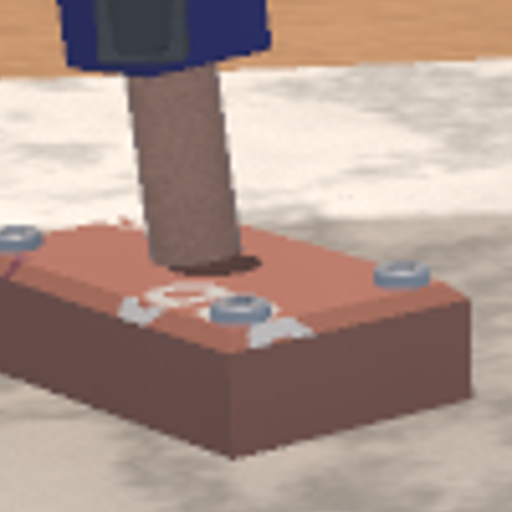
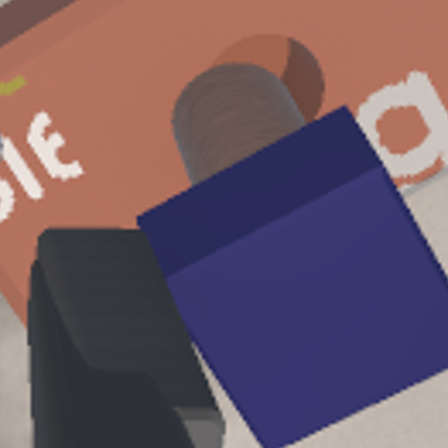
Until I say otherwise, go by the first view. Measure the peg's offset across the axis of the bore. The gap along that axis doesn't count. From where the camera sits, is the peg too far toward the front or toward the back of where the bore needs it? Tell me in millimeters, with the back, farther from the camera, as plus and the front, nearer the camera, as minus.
+3 mm
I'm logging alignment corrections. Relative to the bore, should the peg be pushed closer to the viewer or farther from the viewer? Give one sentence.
It should be pushed closer to the viewer.
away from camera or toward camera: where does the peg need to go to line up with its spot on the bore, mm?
toward camera, 3 mm
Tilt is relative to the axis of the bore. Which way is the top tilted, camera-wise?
Away from the camera.
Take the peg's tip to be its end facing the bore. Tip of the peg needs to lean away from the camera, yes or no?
Yes
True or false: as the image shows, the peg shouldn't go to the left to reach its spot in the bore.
True
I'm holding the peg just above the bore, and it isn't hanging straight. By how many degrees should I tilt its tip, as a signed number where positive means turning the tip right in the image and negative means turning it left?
-5.2°
